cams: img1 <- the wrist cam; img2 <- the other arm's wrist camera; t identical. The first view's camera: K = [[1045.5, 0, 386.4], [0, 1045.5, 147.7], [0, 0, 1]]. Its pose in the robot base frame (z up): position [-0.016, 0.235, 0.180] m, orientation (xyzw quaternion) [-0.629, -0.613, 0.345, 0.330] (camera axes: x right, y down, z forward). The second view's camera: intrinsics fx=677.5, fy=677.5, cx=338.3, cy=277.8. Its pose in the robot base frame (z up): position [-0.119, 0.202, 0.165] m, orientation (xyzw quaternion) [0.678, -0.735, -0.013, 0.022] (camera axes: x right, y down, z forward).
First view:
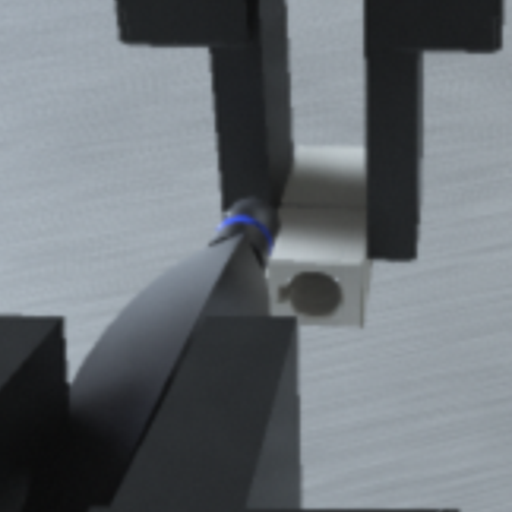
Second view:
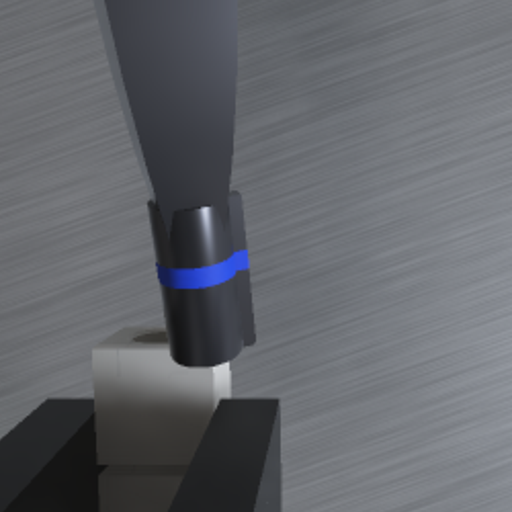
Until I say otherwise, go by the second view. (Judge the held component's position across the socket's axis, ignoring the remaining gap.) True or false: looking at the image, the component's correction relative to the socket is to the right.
False
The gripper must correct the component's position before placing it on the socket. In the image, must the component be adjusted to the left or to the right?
To the left
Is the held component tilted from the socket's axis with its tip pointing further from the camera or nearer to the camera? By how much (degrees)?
Further, 13°
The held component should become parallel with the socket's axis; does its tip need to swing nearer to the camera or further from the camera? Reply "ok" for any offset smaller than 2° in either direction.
Nearer
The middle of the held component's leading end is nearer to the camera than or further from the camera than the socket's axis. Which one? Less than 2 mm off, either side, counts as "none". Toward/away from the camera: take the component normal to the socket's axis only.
Nearer
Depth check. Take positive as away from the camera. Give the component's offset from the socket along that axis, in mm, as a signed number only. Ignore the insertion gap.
-13.8
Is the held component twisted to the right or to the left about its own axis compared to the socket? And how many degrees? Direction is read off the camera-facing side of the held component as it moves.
Right, 22°
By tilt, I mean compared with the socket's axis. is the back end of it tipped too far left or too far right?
left
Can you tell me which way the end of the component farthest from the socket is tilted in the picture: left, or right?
Left
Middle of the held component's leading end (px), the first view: [253, 224]
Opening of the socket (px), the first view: [313, 295]
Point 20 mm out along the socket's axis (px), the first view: [292, 391]
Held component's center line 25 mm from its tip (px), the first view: [219, 293]
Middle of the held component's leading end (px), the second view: [207, 350]
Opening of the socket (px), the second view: [164, 335]
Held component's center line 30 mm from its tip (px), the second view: [168, 47]
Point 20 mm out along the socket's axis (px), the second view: [159, 169]
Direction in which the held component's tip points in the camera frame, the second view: [0.04, 0.93, 0.37]
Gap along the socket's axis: 1.1 mm
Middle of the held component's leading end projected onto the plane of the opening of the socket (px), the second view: [207, 360]
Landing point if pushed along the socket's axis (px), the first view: [254, 219]
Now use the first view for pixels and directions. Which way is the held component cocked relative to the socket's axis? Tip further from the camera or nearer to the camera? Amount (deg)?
Further, 14°
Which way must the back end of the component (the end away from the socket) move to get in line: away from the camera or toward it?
Away from the camera
